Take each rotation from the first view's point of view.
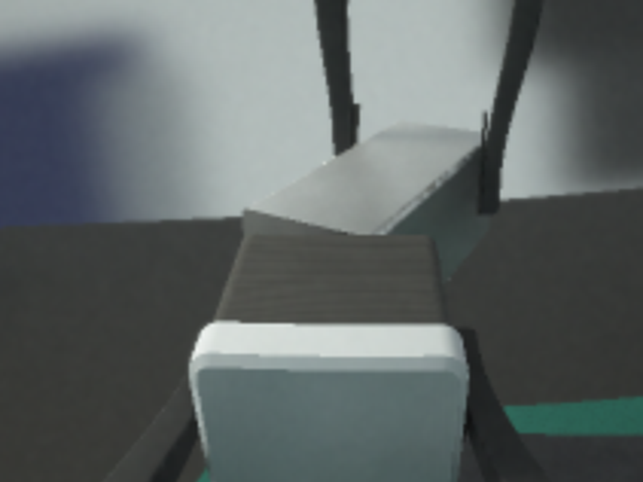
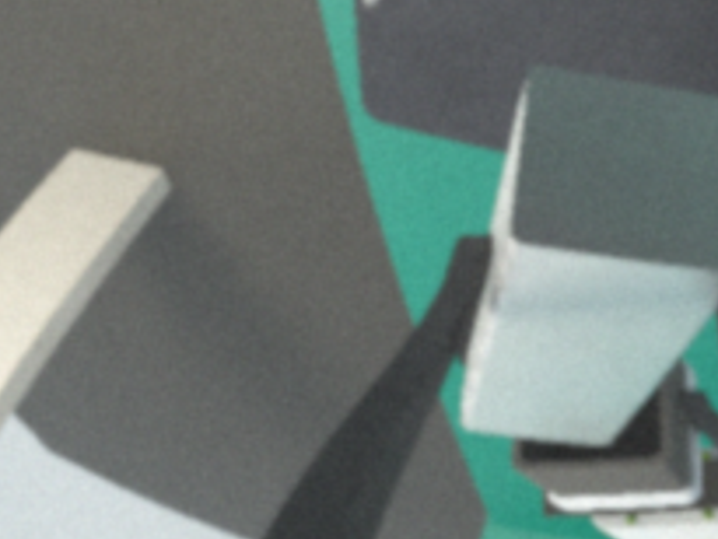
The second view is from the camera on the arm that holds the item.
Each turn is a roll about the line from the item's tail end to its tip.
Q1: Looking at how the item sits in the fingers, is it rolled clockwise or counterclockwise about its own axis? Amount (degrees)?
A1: 0°

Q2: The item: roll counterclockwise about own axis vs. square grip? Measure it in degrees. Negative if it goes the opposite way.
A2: 0
